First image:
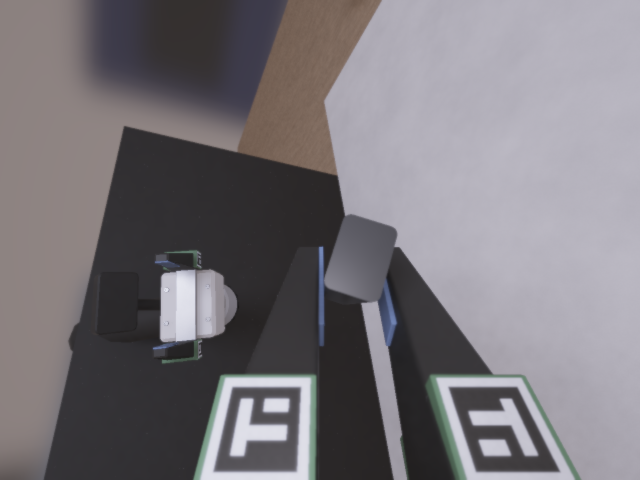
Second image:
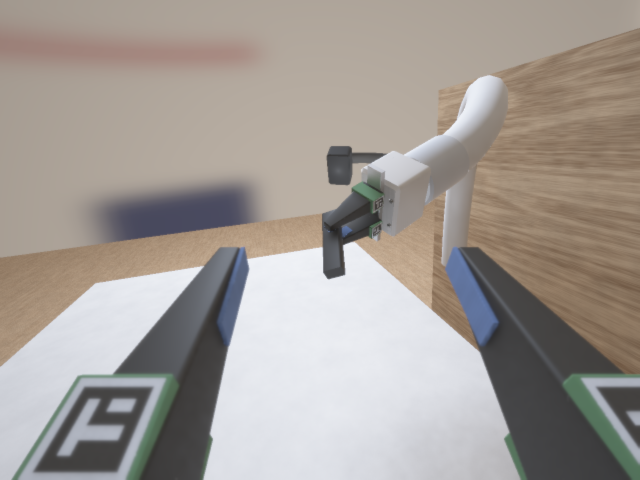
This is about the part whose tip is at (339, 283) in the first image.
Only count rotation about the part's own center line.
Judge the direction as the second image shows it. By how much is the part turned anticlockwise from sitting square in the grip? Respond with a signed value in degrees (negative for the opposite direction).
+18
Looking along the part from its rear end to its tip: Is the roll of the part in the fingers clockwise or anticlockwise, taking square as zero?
Clockwise
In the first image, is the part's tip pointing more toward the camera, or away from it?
Away
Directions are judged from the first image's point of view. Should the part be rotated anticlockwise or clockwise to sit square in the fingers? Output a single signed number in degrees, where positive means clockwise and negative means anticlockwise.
-18
